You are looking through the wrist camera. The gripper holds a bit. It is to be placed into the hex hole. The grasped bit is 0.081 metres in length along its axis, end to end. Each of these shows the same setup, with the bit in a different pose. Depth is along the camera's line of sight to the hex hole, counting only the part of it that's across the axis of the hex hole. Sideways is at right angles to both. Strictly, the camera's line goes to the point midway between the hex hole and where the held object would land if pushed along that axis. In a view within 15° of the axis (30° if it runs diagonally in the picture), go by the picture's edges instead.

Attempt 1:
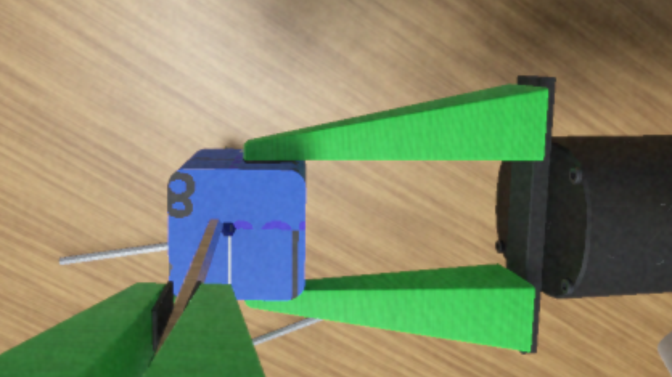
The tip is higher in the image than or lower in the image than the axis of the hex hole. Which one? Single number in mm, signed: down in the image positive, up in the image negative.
-7.2
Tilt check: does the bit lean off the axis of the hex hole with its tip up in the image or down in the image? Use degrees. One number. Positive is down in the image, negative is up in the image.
-2
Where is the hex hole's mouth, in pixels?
(228, 229)

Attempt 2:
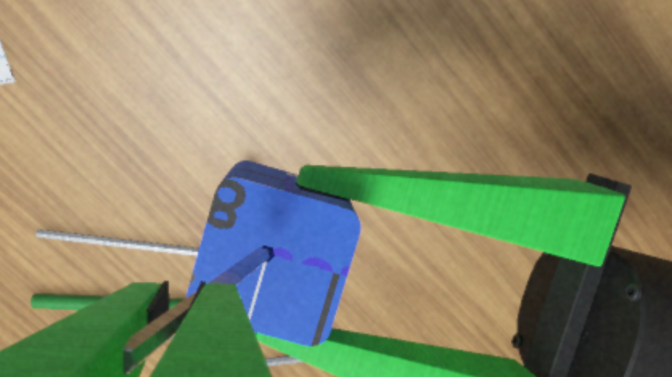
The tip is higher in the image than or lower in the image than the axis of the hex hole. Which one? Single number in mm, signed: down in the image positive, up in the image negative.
-1.7
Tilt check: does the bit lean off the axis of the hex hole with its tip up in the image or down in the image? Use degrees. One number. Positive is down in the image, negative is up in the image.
3
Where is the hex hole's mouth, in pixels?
(266, 253)

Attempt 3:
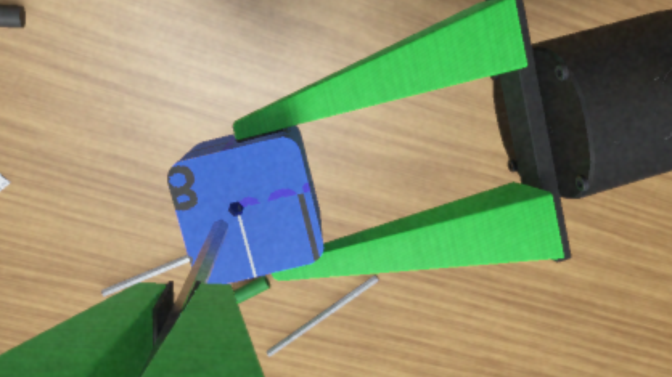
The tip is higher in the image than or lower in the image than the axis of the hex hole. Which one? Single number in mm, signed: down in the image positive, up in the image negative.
-2.1
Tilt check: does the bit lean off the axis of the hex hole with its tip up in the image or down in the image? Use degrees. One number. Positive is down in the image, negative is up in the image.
-1
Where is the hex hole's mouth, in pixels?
(235, 209)

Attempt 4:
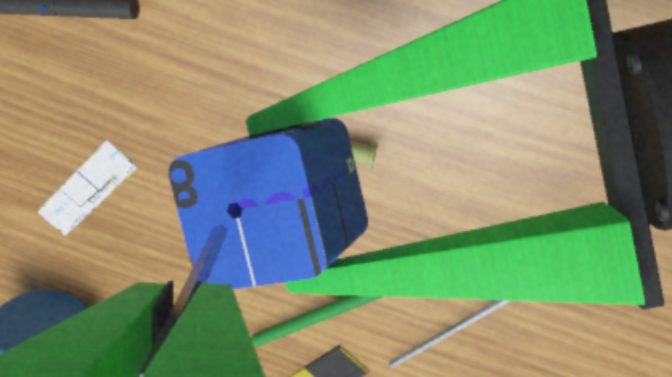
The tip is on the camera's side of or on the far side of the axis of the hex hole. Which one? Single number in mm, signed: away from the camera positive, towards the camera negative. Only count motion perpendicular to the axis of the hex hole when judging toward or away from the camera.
-0.4
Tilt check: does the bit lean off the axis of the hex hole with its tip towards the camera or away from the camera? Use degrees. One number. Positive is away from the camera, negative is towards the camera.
18
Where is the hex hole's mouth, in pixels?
(234, 210)

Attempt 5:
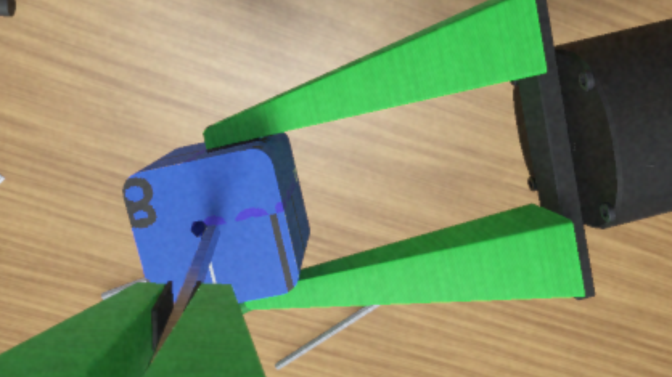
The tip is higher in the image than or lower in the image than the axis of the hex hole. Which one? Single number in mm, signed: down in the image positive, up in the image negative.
0.1
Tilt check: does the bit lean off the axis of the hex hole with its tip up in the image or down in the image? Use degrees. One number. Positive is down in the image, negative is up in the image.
1
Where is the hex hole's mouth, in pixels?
(199, 228)

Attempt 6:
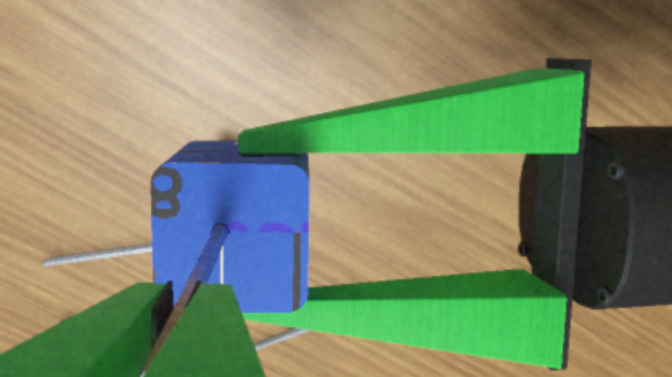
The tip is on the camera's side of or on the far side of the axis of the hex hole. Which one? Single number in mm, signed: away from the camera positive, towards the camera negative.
0.0
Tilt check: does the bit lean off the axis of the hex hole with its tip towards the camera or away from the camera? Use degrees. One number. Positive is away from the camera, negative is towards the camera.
0
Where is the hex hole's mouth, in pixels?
(220, 231)

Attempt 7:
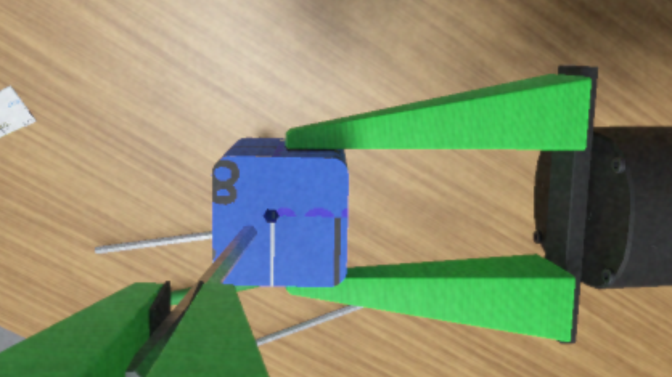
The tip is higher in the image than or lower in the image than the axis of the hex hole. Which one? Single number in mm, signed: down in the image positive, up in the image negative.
-2.7
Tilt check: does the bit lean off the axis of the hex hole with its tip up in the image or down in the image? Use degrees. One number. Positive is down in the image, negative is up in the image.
0
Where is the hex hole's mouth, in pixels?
(271, 216)
